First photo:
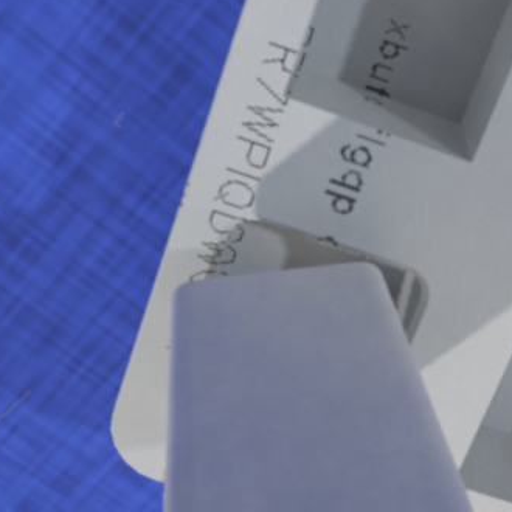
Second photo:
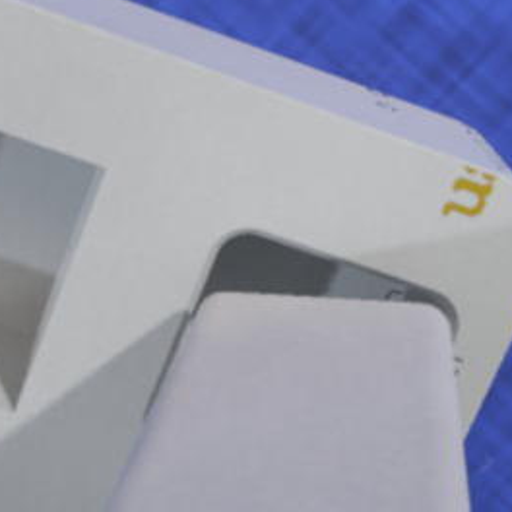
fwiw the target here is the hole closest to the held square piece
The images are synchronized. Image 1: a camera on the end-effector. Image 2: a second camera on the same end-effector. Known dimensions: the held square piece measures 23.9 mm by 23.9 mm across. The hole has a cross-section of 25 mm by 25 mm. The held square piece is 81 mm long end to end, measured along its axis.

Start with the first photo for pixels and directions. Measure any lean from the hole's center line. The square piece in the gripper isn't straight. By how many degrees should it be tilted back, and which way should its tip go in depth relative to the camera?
2.5°, tip away from the camera

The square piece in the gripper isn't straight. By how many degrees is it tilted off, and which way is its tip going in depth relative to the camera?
2.5°, tip toward the camera

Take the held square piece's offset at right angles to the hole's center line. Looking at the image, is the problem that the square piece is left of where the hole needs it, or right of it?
It's left of it.

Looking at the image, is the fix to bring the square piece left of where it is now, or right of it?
The fix is to bring it right.

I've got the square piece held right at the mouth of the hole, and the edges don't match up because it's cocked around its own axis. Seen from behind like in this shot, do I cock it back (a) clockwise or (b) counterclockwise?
a

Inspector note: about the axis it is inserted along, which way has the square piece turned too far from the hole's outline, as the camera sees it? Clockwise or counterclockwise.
counterclockwise

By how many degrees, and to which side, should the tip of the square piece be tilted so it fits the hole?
11.9° to the right

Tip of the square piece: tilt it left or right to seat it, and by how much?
Right by 11.9°
